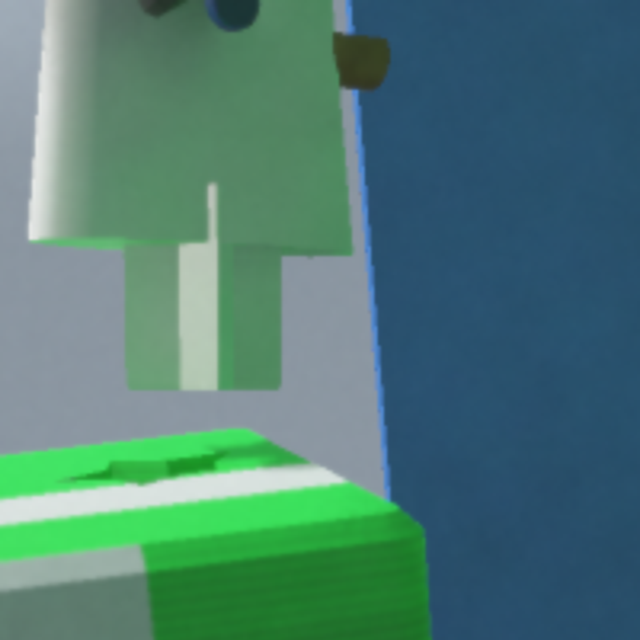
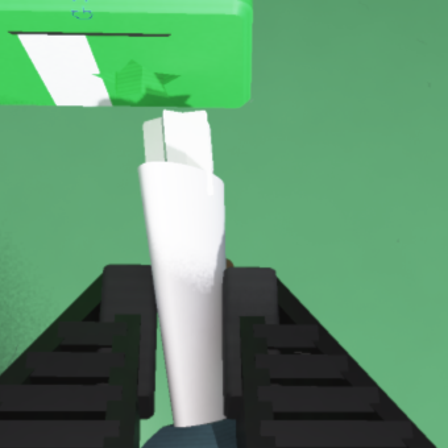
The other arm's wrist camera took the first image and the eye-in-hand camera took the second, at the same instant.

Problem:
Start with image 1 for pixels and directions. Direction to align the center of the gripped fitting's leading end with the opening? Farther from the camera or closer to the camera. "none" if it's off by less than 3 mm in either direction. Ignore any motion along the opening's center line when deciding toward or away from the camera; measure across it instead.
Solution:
Closer

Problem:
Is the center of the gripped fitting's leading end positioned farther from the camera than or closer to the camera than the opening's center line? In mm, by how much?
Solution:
Farther, 5.4 mm

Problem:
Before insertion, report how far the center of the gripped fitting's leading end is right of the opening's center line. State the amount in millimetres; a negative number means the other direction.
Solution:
2.7

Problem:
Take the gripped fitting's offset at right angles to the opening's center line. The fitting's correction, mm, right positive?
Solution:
-2.7 mm

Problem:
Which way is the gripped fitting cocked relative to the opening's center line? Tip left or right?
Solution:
Left

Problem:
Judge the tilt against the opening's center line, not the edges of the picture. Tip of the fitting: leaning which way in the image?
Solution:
Left

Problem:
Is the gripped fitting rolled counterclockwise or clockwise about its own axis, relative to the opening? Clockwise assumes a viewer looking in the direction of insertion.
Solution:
Counterclockwise

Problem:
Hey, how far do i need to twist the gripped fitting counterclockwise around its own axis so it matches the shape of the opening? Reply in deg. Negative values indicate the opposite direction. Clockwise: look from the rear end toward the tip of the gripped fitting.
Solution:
-20

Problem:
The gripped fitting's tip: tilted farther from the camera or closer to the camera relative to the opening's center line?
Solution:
Closer

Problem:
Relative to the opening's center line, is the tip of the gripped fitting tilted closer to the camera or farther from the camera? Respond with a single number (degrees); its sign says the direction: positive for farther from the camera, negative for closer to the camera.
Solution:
-6

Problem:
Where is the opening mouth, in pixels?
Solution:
(158, 469)

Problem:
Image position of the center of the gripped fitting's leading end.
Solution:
(199, 390)

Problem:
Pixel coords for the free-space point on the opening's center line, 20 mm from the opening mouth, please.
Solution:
(117, 85)

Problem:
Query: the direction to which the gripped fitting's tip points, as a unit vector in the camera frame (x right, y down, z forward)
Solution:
[0.00, 0.98, 0.19]

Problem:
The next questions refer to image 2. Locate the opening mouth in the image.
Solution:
(138, 81)

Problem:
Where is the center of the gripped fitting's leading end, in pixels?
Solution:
(178, 119)

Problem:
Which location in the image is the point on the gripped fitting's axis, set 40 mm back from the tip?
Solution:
(203, 423)

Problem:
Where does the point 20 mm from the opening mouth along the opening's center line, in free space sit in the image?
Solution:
(133, 233)

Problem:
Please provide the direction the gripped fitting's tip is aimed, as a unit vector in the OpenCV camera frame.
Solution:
[-0.08, -1.00, 0.04]

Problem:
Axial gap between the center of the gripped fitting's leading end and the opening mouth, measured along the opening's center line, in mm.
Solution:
3.5 mm

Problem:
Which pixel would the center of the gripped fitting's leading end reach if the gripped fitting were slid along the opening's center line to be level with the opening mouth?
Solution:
(179, 94)

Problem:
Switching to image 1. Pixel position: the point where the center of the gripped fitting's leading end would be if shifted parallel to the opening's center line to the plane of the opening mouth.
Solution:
(205, 450)

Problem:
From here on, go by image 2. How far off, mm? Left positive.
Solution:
-5.3 mm

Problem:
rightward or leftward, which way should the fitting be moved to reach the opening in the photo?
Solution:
leftward

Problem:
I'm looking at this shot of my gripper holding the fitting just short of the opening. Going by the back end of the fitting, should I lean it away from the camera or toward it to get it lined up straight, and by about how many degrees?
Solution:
Toward the camera, 6°

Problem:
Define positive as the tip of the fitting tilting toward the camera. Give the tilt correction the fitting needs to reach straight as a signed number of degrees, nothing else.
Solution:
-6
